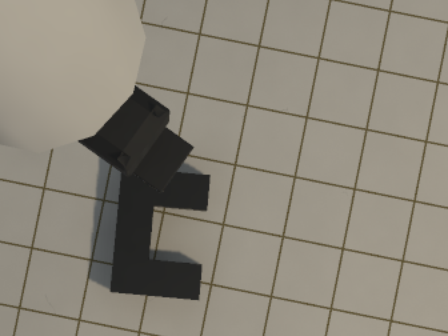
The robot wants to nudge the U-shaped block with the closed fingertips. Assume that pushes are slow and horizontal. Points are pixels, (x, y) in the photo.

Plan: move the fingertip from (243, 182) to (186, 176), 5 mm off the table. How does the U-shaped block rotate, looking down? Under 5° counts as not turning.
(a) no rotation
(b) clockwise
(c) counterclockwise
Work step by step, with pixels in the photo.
In the photo, it goes mostly left.
The center of mass is at (154, 233).
The push's line passes above the center of mass.
Pushing left, above the center of mass, turns it counterclockwise.
Answer: c
